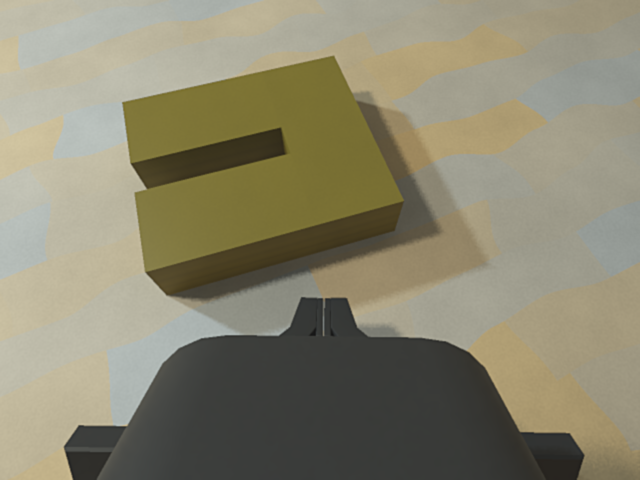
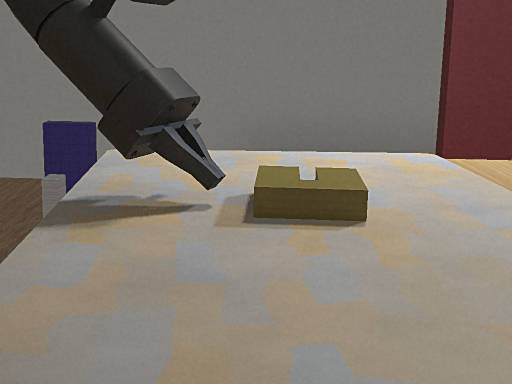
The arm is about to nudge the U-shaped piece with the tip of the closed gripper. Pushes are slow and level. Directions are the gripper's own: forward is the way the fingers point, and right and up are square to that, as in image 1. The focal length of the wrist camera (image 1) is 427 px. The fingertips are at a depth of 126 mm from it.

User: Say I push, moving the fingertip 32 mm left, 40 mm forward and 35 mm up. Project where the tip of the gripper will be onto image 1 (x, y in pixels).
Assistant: (233, 169)

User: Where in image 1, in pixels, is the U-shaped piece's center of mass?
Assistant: (262, 164)

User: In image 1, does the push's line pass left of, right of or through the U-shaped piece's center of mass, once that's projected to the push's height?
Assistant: Left of it

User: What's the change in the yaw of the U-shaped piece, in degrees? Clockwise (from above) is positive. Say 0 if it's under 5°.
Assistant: 22

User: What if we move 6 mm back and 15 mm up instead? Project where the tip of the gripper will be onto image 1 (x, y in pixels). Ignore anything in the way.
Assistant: (324, 278)
